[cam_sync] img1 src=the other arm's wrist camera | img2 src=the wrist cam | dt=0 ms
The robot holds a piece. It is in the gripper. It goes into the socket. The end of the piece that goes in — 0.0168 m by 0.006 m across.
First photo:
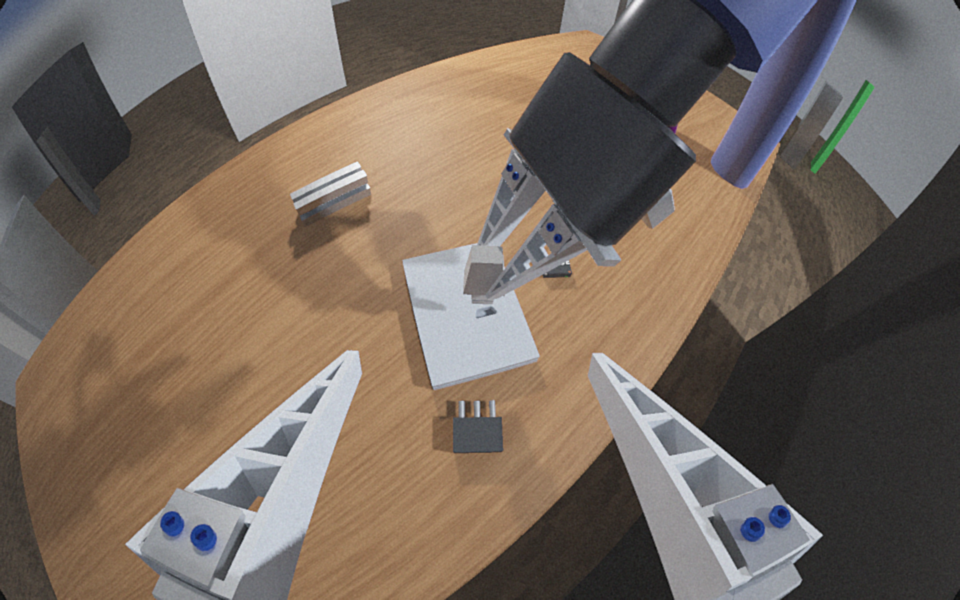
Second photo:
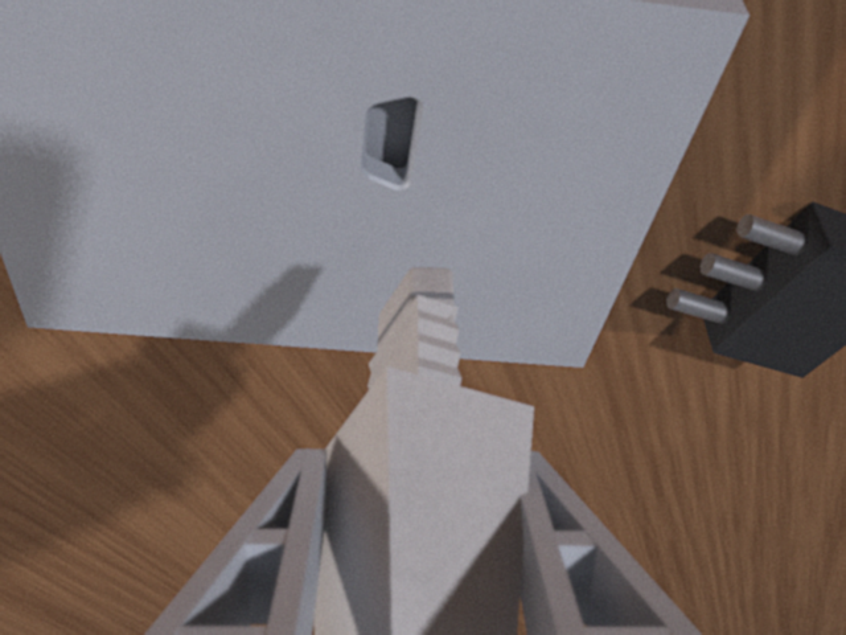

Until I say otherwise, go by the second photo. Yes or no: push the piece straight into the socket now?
No. Roll the piece 18° counterclockwise, as seen from its rear end. Move the piece 4 mm left and 6 mm toward the camera. Then push it straight in.
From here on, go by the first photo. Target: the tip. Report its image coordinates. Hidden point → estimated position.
[482, 300]
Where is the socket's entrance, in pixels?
[485, 311]
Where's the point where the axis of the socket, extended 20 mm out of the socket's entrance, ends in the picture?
[486, 300]
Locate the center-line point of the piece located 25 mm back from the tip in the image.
[484, 283]
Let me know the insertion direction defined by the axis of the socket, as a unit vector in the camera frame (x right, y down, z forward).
[-0.04, 0.48, 0.88]
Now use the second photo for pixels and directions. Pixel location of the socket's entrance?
[390, 144]
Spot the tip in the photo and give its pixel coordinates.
[411, 296]
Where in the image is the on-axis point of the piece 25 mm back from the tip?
[411, 436]
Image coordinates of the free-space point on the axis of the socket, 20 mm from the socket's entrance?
[388, 226]
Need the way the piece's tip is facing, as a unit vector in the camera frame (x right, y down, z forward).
[-0.01, -0.77, 0.64]
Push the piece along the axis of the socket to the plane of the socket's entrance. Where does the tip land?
[411, 170]
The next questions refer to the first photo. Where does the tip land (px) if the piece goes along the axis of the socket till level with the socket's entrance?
[480, 317]
